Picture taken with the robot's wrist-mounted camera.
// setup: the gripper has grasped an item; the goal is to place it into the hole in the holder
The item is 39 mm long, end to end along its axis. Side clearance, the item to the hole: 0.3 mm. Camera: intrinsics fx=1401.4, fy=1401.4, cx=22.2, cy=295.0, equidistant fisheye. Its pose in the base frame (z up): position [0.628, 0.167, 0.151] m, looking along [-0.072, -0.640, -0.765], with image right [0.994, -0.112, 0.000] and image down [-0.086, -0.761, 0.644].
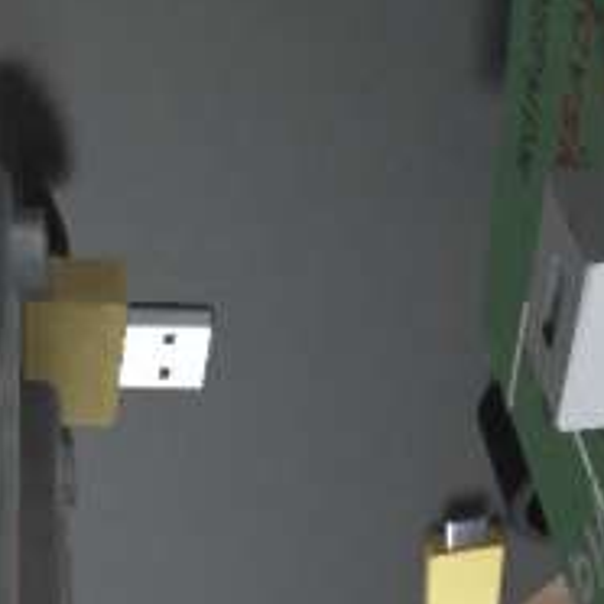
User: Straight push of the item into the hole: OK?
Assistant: No. Swing the item's back end 6° down in the image and 6° away from the camera, pivoting on its tip. Move the item 1.0 mm up in the image and 3.5 mm towards the camera. Then guide it straight in.

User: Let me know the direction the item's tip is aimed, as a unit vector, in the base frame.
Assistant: [0.99, -0.15, 0.00]

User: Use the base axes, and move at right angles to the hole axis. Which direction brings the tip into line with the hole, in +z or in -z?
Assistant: +z

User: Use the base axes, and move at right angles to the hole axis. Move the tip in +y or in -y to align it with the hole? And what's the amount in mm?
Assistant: +y, 3.1 mm

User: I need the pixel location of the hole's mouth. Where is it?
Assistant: (552, 303)

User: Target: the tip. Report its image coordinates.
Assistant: (207, 347)

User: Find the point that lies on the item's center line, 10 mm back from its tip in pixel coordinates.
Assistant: (81, 343)

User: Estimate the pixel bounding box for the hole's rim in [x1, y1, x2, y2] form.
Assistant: [542, 256, 563, 349]

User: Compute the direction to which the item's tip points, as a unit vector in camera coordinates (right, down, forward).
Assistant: [1.00, 0.03, 0.02]

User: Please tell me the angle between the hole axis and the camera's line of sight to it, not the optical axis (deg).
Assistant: 73°

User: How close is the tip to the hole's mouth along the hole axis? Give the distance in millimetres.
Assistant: 27.7 mm

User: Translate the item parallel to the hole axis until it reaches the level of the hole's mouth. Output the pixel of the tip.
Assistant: (541, 317)

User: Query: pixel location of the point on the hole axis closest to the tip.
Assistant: (208, 334)
